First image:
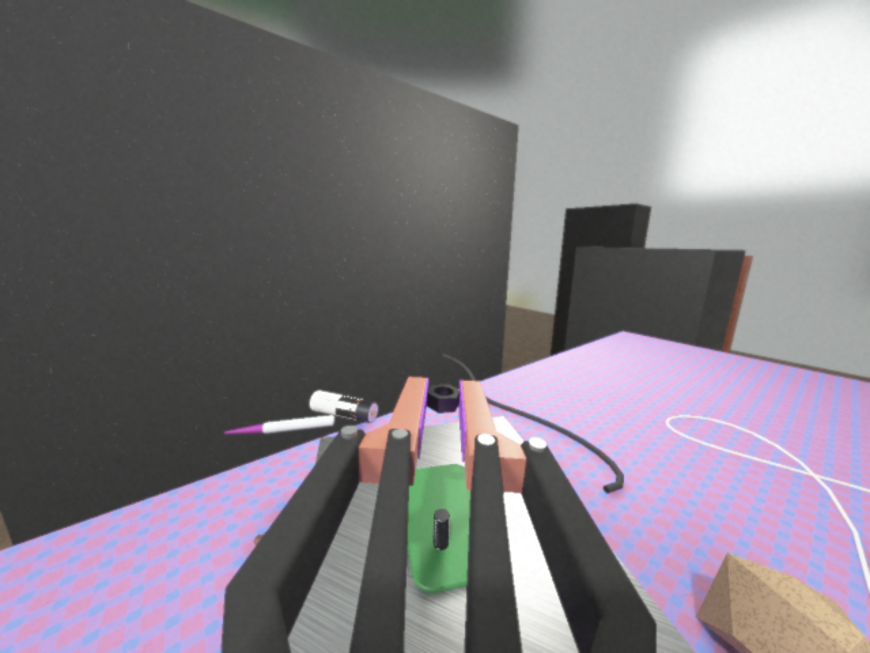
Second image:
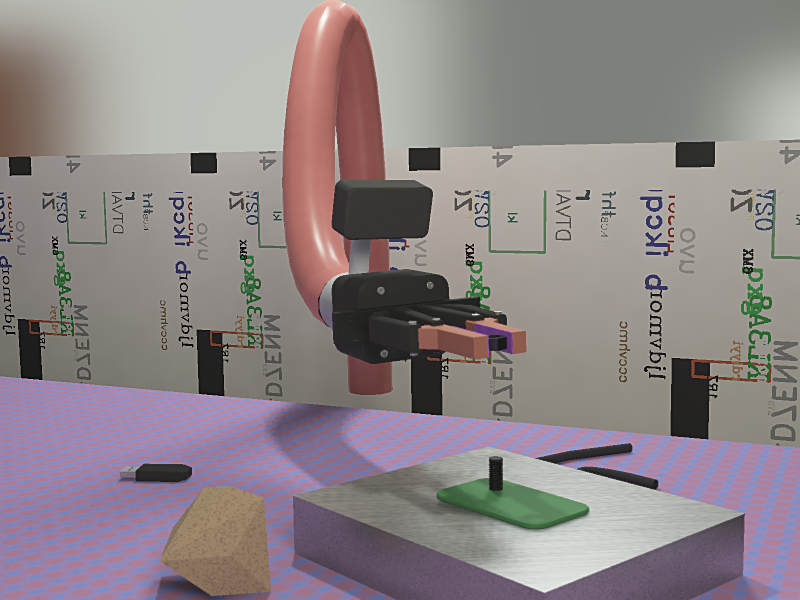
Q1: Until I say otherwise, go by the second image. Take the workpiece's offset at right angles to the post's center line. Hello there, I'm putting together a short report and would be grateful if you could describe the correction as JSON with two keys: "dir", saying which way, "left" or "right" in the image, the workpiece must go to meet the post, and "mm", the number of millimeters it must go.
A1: {"dir": "right", "mm": 1.0}
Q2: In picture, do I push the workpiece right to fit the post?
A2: Yes
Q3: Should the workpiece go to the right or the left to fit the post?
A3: It should go to the right.
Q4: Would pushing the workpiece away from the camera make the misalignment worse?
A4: Yes
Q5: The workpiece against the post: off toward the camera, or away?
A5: away
